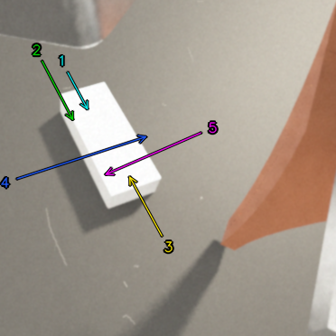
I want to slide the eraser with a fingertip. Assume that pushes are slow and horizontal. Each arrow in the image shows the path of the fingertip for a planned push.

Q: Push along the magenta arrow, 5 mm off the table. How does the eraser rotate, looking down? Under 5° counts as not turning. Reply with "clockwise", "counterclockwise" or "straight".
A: clockwise
